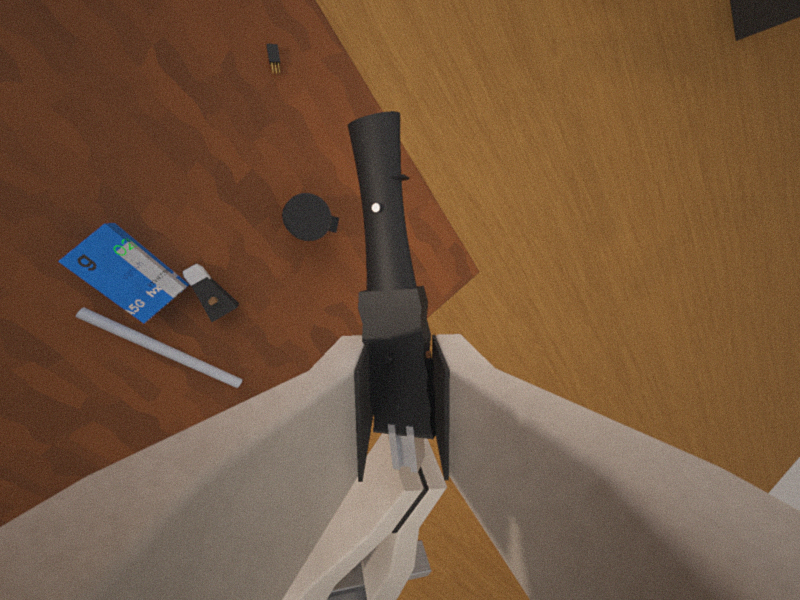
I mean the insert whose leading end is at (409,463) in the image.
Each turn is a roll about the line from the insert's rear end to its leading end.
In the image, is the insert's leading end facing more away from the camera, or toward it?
Away

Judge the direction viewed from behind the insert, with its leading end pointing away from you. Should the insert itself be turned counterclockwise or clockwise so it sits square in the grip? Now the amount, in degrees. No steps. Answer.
21° counterclockwise

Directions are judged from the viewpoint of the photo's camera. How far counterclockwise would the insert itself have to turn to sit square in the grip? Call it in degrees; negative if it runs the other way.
21

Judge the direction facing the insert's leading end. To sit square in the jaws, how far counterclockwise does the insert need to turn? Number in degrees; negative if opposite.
-21
